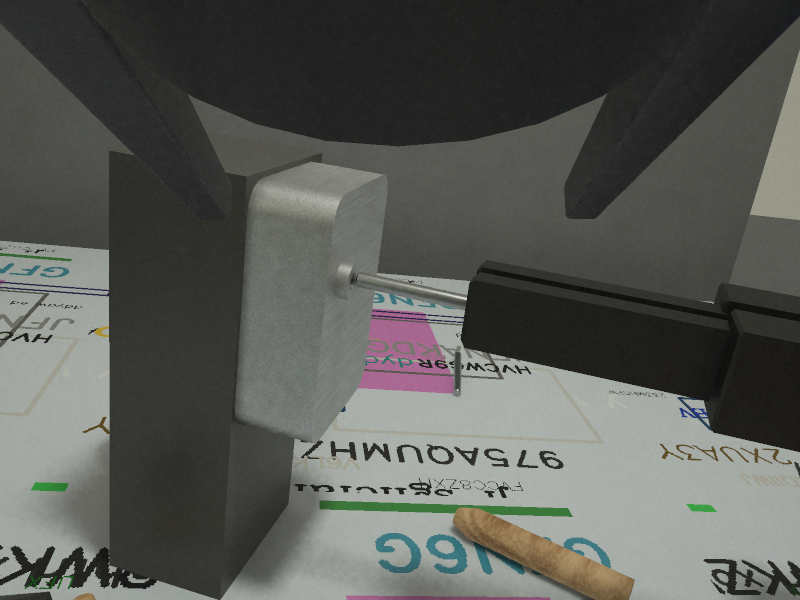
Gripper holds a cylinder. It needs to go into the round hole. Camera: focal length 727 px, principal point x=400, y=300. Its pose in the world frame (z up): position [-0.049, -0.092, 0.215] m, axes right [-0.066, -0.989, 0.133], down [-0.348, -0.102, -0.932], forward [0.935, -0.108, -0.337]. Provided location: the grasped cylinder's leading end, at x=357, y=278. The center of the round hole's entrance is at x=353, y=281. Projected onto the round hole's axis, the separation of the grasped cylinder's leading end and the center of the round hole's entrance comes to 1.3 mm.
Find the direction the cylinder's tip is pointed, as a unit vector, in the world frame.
[0.31, 0.95, 0.01]

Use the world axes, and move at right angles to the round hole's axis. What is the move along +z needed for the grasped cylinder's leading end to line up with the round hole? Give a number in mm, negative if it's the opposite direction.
-1.1

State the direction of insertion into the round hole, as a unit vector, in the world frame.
[0.32, 0.95, 0.00]

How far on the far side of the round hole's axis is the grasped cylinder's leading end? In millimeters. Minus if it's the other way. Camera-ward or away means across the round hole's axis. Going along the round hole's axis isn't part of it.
-0.1

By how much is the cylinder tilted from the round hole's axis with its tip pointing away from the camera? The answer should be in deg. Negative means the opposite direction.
-1

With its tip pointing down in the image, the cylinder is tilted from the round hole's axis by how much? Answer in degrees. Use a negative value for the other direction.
0
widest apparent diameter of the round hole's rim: 17 px
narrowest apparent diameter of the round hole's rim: 4 px
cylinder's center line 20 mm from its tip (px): x=414, y=291
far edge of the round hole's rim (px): x=355, y=281
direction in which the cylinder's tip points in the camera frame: [-0.96, -0.22, 0.18]
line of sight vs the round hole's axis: 75°
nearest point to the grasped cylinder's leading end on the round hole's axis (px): x=356, y=282
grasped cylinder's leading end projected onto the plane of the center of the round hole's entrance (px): x=353, y=278
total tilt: 1°
